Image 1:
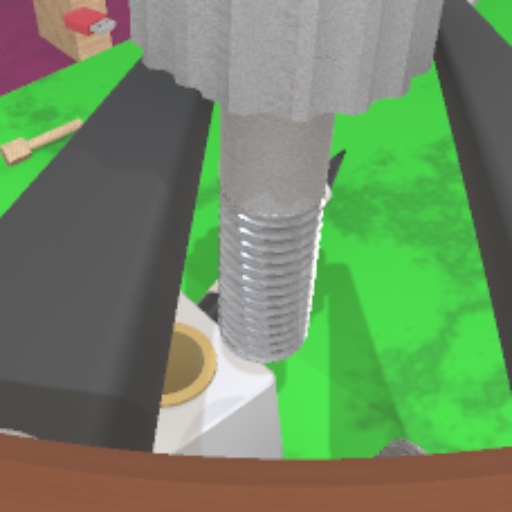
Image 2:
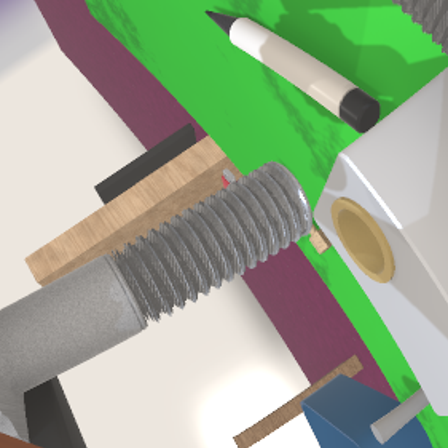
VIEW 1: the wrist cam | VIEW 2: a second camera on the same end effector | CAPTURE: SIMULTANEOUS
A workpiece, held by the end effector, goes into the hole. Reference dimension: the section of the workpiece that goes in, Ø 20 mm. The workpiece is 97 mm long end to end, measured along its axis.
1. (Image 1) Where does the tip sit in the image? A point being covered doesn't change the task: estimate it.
(262, 329)

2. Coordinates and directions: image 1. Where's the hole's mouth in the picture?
(162, 361)

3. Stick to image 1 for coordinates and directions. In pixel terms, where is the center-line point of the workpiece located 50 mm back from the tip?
(274, 163)

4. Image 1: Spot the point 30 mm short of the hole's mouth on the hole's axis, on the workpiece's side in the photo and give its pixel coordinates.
(141, 280)

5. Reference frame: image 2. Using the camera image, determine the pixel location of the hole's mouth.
(360, 241)

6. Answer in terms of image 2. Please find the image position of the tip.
(289, 197)

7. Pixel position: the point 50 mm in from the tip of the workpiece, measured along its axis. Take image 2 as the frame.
(108, 300)

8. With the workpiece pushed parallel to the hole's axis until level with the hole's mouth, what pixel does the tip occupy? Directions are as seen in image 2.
(336, 162)

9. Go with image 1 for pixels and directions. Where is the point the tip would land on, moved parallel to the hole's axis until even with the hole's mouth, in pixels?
(267, 370)

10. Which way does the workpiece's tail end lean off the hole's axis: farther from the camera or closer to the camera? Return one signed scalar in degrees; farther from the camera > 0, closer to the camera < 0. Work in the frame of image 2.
-5

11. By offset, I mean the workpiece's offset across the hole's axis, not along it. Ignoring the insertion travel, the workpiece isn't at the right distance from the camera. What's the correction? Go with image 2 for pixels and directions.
Move it farther from the camera.

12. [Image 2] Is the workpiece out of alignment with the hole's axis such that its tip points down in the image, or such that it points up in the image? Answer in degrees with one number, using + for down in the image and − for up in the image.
4

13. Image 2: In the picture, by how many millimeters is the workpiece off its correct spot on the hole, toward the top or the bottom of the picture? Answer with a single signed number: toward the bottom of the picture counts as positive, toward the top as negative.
-19.7 mm

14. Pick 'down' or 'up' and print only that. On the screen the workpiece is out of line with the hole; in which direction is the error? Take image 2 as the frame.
up

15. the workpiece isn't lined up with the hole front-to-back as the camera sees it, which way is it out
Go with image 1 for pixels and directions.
forward, toward the camera

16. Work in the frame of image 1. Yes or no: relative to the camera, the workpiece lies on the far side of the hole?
No
